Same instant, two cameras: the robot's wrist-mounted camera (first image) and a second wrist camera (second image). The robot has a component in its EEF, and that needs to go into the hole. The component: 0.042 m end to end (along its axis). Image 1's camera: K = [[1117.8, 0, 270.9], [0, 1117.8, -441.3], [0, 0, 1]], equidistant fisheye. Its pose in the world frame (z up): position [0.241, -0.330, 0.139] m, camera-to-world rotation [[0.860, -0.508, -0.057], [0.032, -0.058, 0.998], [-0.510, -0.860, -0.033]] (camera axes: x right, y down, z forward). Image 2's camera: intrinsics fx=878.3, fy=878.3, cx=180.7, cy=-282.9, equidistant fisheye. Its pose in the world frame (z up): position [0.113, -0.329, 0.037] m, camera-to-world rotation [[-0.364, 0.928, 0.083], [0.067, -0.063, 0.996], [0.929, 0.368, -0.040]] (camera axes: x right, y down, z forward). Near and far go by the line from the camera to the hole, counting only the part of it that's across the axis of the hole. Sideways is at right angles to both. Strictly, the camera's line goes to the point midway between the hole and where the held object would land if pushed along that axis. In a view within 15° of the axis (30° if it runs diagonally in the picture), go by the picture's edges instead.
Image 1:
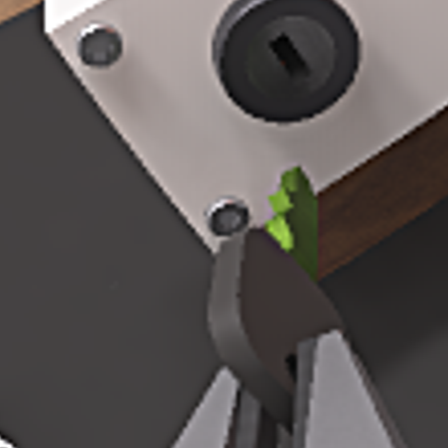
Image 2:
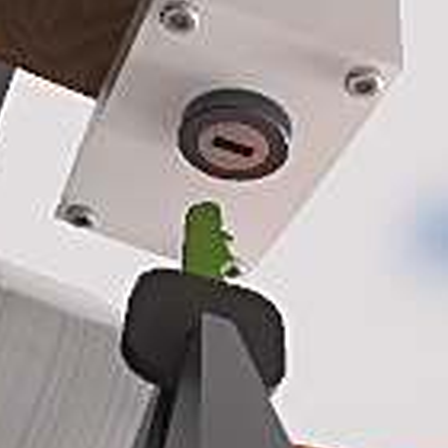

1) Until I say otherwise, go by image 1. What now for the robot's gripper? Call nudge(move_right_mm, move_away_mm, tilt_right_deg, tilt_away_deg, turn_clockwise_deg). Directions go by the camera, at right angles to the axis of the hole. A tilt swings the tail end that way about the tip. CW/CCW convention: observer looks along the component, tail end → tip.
nudge(8.0, -4.5, 17, 0, 2)
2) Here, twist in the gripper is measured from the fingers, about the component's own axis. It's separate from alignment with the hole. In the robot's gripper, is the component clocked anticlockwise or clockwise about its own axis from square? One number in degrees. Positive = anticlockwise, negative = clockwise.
+6
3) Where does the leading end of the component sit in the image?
(295, 174)
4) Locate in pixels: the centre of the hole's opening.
(290, 58)
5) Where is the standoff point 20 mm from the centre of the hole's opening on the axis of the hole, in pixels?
(326, 108)
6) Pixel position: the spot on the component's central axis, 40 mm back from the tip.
(281, 388)
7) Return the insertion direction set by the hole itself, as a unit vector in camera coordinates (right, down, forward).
[-0.21, 0.09, 0.97]
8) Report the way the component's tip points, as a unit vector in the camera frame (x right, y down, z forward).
[0.05, -0.05, 1.00]
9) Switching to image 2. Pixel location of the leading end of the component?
(210, 207)
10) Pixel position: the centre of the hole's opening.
(233, 146)
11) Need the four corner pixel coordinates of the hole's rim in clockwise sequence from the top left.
(215, 135), (255, 148), (249, 158), (210, 144)
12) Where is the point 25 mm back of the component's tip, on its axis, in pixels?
(206, 303)
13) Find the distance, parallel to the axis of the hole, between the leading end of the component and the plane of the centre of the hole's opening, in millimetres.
23.2 mm
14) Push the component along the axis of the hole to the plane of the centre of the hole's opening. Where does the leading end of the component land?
(228, 113)
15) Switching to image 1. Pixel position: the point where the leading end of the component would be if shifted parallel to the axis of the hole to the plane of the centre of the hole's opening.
(258, 109)
